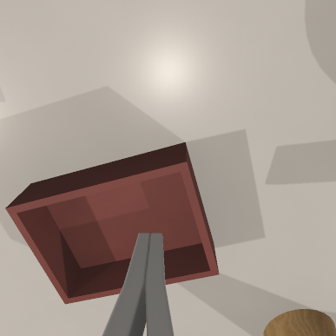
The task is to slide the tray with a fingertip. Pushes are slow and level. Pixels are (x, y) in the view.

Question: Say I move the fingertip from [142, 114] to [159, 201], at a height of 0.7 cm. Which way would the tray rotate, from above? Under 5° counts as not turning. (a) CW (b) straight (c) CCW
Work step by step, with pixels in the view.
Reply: In the view, it goes mostly down.
The center of mass is at [123, 223].
The push's line passes right of the center of mass.
Pushing down, right of the center of mass, turns it clockwise.
Answer: a
